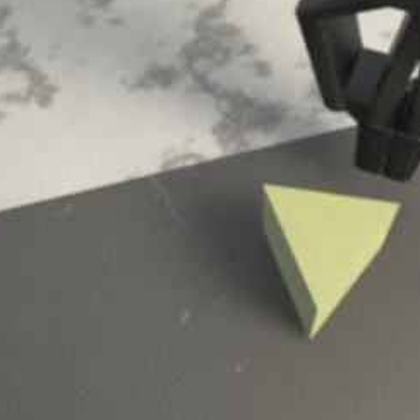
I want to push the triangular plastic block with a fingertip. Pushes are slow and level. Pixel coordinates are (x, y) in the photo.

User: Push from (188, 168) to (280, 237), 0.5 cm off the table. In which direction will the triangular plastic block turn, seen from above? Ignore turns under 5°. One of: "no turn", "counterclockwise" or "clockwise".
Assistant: no turn
